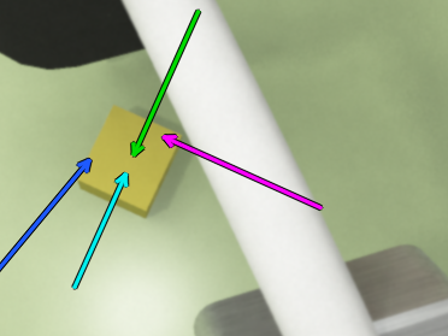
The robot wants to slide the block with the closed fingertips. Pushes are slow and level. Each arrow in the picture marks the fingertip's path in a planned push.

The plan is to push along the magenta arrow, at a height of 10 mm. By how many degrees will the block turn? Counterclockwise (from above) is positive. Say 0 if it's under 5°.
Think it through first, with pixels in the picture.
The push goes from (320, 207) to (164, 137).
In the picture, it goes mostly left.
The center of mass is at (129, 162).
The push's line passes above the center of mass.
Pushing left, above the center of mass, turns it counterclockwise.
Answer: 27
